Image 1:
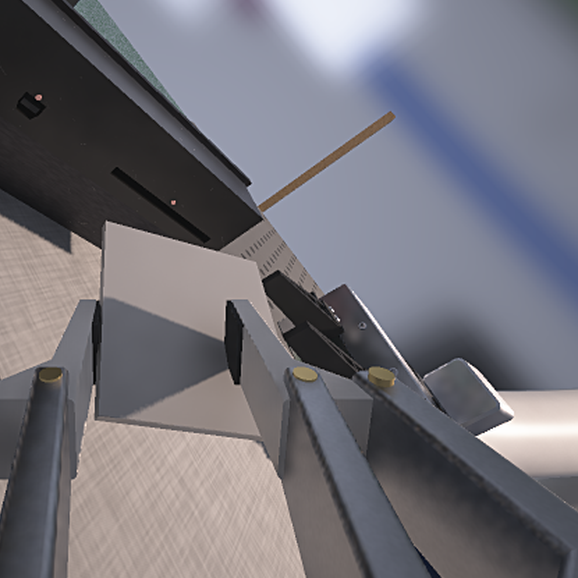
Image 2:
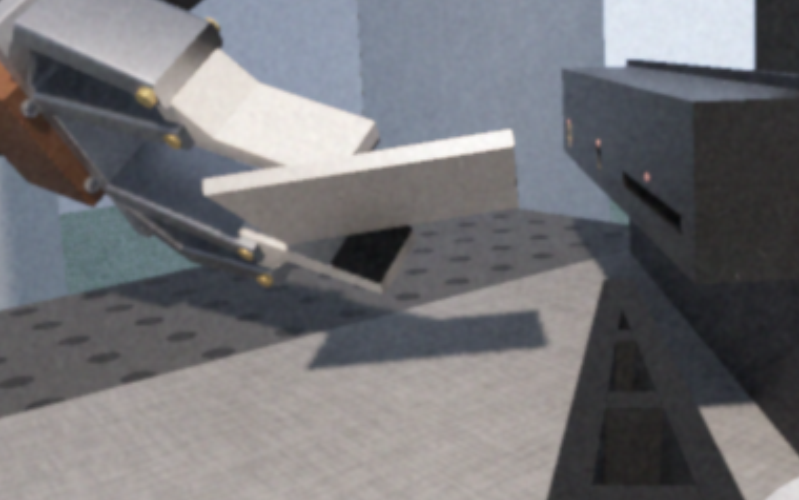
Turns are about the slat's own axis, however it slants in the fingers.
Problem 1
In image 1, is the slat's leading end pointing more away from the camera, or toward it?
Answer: Away
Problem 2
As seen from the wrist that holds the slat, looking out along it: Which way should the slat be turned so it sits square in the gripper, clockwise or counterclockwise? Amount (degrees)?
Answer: 23° counterclockwise
